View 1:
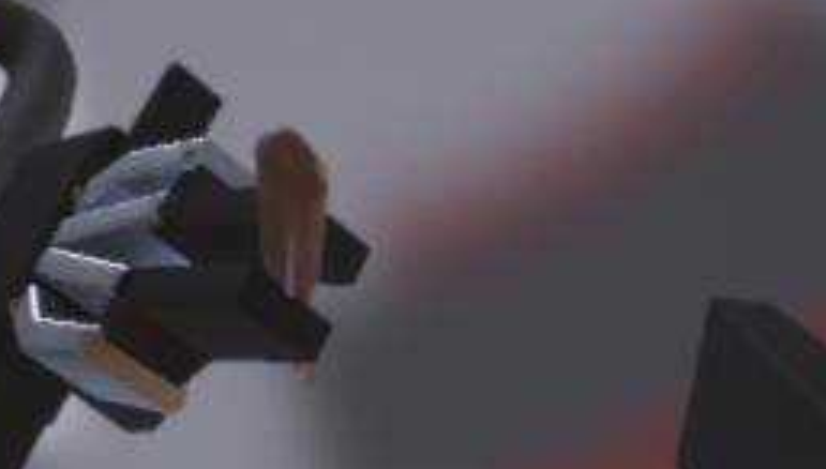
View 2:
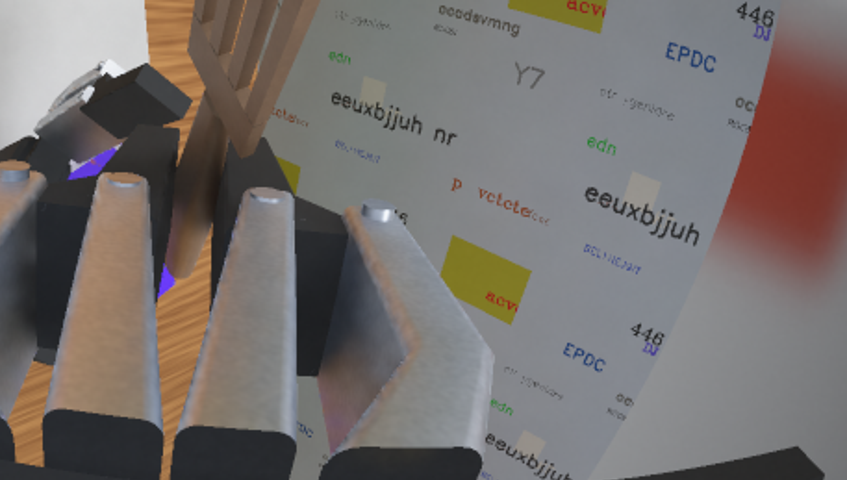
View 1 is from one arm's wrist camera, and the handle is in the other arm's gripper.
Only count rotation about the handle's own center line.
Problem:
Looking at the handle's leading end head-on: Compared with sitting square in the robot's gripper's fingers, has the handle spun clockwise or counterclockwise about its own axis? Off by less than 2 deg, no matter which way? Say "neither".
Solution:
Clockwise

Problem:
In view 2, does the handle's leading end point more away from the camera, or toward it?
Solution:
Away
